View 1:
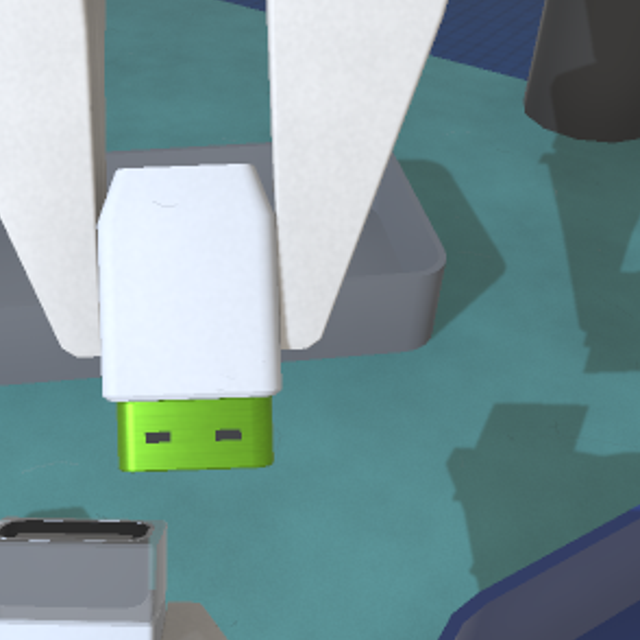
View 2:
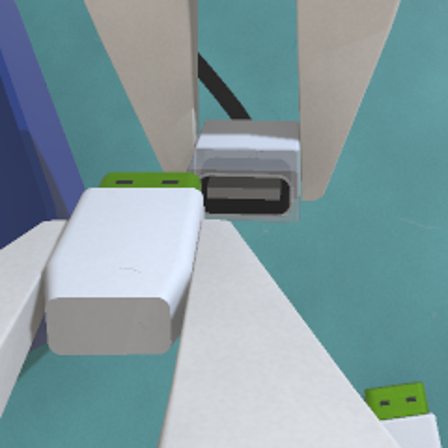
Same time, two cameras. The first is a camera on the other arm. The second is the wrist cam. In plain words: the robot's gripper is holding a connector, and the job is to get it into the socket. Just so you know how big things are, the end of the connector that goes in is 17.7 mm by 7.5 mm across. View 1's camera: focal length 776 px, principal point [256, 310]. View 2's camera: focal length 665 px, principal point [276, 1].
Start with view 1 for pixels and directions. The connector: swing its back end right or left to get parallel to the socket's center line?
Right

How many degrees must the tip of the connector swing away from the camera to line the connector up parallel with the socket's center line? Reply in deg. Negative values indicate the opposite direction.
2

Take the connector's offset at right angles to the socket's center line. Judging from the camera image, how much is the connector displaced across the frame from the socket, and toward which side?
14.3 mm toward the right

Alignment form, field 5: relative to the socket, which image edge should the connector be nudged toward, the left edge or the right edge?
Left edge

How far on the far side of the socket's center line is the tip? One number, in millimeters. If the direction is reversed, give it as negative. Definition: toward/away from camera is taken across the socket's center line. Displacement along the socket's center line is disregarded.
-8.1

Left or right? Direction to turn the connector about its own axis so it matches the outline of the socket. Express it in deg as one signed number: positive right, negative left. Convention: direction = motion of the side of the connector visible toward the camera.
0

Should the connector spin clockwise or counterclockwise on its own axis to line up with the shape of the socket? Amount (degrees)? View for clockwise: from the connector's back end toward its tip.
0°
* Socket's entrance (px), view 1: [74, 529]
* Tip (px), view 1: [197, 465]
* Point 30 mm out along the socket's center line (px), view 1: [78, 284]
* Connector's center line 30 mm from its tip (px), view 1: [188, 205]
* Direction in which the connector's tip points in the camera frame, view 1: [0.04, 1.00, -0.03]
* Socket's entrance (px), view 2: [243, 195]
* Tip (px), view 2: [151, 190]
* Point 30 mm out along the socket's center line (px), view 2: [226, 296]
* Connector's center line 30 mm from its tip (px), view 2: [114, 306]
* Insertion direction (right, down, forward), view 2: [0.03, -0.21, 0.98]
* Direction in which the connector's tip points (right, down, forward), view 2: [-0.02, -0.24, 0.97]
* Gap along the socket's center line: 9.3 mm
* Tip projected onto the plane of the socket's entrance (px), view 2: [162, 166]
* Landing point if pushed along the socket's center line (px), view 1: [196, 546]

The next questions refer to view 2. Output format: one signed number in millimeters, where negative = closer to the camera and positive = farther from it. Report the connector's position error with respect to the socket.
-1.2
